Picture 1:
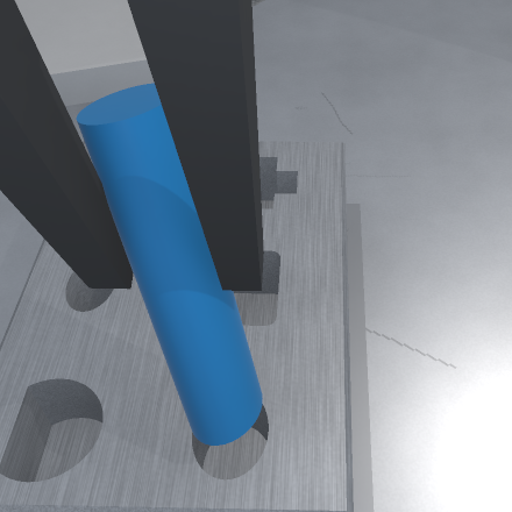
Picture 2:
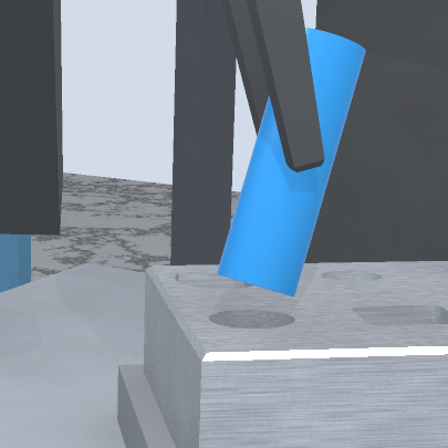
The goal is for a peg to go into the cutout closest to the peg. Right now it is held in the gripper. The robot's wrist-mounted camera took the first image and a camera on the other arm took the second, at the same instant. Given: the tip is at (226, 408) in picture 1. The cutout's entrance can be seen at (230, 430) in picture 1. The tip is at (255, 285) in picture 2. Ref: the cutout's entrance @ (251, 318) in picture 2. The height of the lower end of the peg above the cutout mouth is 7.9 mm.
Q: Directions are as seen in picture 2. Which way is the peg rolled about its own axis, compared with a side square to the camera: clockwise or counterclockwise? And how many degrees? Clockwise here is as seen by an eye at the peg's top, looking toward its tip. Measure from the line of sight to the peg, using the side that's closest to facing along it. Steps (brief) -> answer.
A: Across its tip, its midline runs from (217, 274) to (292, 296)
Square to the camera, that would run from (216, 273) to (295, 297)
So it's rolled about 17° counterclockwise
Final answer: 17° counterclockwise
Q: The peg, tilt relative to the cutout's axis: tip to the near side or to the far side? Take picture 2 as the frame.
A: near side
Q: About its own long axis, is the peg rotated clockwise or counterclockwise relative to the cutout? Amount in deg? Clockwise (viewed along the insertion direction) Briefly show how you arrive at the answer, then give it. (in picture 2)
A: Across its tip, its midline runs from (217, 274) to (292, 296)
Matched to the cutout, that would run from (217, 274) to (292, 296)
So it's rolled about 0°
Final answer: 0°
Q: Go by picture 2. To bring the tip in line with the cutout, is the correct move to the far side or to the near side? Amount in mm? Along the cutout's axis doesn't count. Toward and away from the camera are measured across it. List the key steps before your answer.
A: Picture 2: tip at (255, 285), cutout at (251, 318)
Picture 1: tip at (226, 408), cutout at (230, 430)
Let g be the gap along the axis, d the offset away from picture 2's camera, and s the offset to the right in picture 2
s ≈ 0.6 mm
In picture 2 it looks 7.7 mm out along the axis: 0.96 g + 0.29 d = 7.7
In picture 1 it looks 0.1 mm across the axis (right is positive): -0.86 d + 0.52 s = 0.1
Solving: g = 7.9 mm, d = 0.2 mm
Final answer: 0.2 mm to the near side
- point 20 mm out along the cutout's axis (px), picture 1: (219, 377)
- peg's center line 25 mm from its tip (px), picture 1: (191, 300)
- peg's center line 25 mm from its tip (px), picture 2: (285, 182)
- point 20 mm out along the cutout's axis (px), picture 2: (255, 234)
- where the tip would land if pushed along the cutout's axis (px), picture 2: (254, 318)
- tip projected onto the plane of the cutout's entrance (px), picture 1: (230, 428)
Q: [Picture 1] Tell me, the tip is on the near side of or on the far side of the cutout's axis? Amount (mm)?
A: 0.6 mm to the far side
